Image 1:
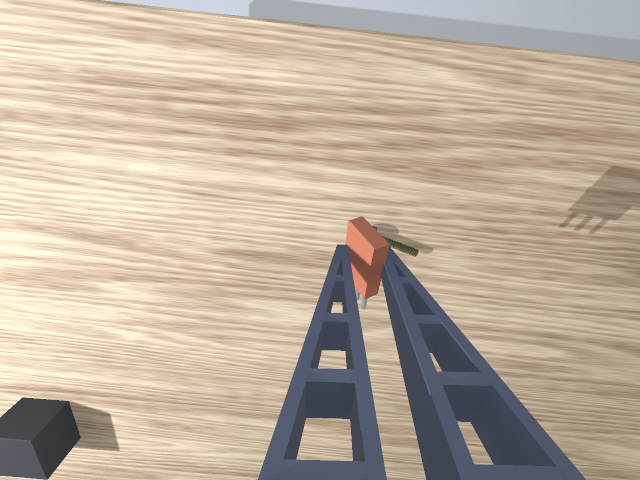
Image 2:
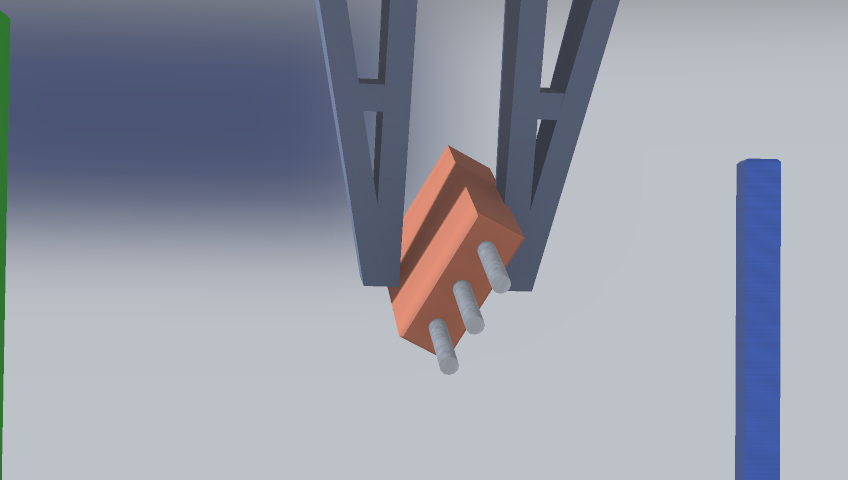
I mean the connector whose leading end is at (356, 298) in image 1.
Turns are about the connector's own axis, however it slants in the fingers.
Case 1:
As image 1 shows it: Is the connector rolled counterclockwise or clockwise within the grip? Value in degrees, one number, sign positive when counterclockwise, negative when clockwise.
26.6
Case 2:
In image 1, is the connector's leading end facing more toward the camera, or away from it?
away
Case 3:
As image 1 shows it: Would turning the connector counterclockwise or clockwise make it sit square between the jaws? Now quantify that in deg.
clockwise, 26.6°
